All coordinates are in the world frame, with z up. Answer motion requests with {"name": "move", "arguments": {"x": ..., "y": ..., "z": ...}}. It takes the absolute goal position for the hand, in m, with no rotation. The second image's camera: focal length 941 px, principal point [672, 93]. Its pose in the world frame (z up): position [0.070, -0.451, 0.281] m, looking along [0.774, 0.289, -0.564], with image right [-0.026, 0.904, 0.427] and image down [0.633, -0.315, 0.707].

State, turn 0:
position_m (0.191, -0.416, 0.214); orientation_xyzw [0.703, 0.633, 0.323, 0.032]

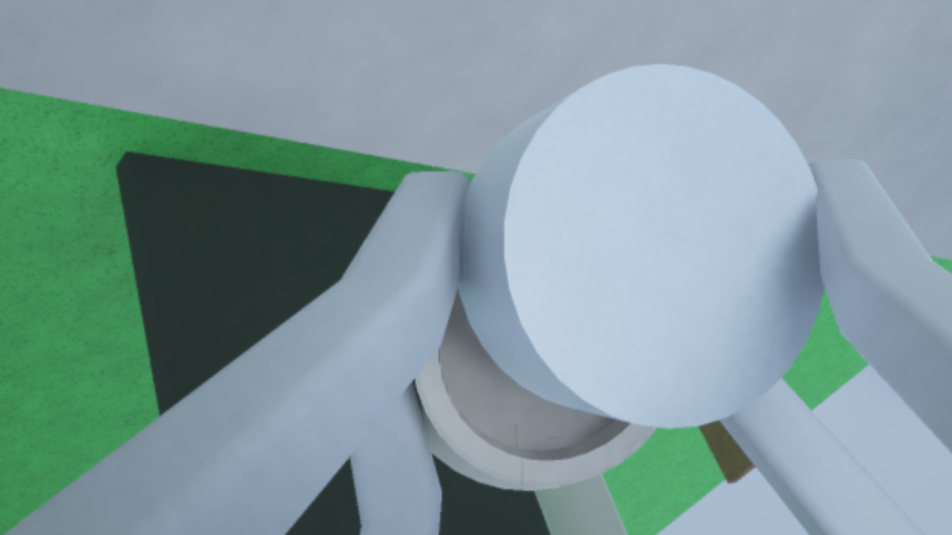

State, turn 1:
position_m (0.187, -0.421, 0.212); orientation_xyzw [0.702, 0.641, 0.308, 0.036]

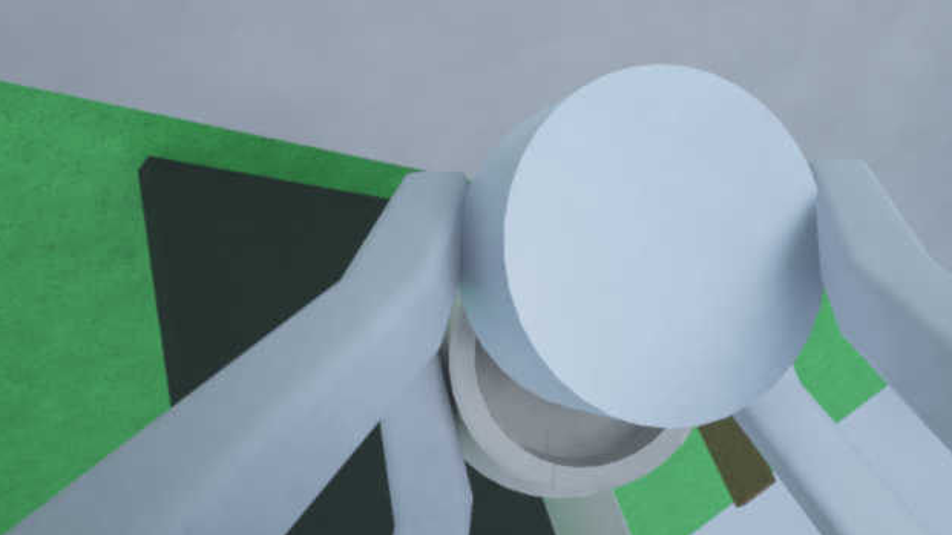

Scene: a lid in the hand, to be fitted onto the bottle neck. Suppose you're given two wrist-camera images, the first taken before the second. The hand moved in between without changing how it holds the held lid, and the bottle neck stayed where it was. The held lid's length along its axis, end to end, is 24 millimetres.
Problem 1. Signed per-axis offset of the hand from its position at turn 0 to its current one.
(-0.004, -0.005, -0.002)

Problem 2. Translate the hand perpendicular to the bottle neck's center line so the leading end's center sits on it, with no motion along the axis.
{"name": "move", "arguments": {"x": 0.193, "y": -0.428, "z": 0.223}}
